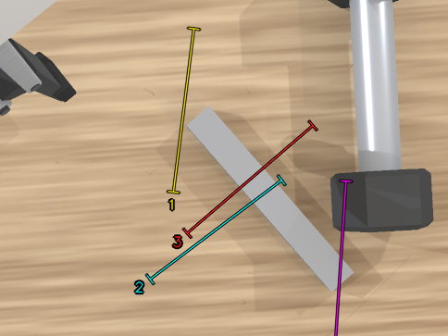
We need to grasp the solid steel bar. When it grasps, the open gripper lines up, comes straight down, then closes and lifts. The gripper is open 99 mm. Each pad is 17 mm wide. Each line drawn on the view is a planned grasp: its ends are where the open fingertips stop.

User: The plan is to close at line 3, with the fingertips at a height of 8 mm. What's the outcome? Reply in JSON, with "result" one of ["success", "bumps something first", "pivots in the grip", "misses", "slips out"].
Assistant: {"result": "success"}
